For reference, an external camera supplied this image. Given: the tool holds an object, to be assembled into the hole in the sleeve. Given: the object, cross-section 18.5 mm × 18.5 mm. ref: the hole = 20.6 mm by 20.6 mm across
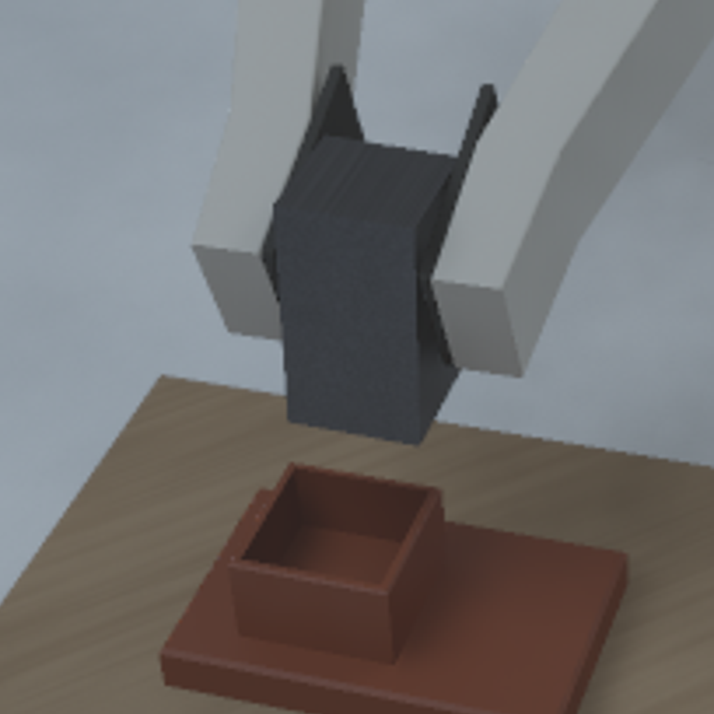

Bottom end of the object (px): x=376, y=395
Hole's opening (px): x=336, y=524
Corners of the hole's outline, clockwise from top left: x=294, y=467, x=429, y=491, x=381, y=585, x=240, y=559
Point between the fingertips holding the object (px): x=359, y=312
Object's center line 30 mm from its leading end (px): x=369, y=204
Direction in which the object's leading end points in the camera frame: [-0.03, 0.78, 0.63]
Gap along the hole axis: 19.8 mm
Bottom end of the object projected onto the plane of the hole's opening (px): x=386, y=506
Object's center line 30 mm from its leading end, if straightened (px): x=359, y=208
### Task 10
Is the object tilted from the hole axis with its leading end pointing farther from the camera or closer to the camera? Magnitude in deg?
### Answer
Closer, 1 degree
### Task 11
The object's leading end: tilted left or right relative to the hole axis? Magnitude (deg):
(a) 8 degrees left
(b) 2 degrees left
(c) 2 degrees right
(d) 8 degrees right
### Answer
b
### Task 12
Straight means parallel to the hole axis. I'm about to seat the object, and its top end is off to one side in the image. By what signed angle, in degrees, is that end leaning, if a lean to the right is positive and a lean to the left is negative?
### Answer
2°
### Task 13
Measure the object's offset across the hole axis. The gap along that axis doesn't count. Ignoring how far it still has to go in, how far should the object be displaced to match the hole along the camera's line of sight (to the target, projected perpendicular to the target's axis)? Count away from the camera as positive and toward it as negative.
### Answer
-2.9 mm
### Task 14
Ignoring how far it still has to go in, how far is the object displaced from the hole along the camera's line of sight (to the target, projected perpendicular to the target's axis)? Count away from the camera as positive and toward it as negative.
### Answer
+2.9 mm
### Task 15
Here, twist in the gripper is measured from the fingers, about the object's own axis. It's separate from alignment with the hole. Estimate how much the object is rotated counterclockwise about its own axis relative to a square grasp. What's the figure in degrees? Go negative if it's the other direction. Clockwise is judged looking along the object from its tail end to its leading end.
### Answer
0
